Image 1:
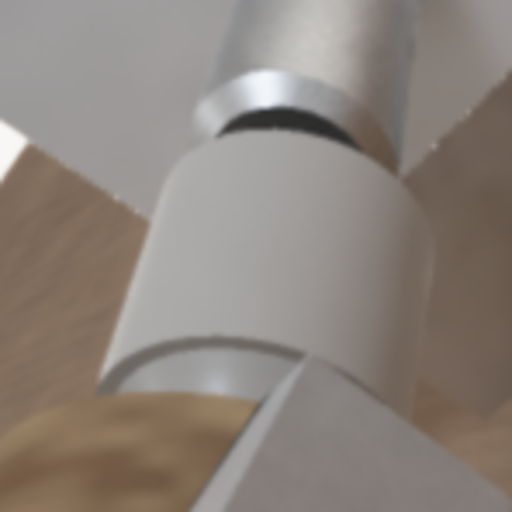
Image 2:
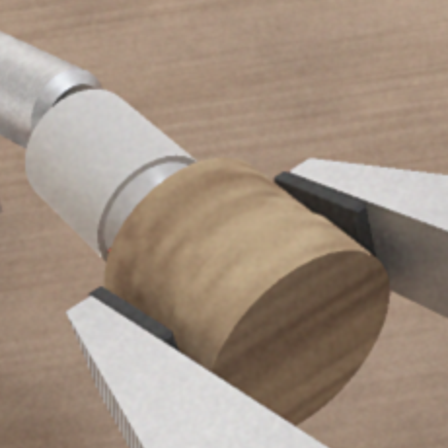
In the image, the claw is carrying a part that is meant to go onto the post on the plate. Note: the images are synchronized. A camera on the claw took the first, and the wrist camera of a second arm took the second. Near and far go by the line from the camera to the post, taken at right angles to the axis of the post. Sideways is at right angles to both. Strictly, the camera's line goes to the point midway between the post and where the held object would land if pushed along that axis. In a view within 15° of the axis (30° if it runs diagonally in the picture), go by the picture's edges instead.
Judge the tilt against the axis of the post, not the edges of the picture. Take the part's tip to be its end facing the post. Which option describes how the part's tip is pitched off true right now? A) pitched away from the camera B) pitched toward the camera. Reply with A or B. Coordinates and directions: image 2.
A

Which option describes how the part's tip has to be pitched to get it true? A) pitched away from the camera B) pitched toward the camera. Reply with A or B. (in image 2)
B
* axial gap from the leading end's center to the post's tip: 3 mm
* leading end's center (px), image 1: [302, 233]

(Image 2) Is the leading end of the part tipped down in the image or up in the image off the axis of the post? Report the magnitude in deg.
10.2° up

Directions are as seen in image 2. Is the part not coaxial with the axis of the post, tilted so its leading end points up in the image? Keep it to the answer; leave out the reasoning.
yes
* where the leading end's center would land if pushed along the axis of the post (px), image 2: [68, 140]
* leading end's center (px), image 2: [79, 146]
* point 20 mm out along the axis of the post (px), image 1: [260, 311]
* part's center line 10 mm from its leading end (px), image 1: [282, 317]
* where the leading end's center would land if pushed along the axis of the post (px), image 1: [305, 215]
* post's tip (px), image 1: [291, 176]
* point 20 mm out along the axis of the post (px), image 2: [157, 161]
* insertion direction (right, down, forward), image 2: [-0.69, -0.42, 0.58]
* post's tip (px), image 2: [75, 120]
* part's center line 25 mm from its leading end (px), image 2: [163, 223]
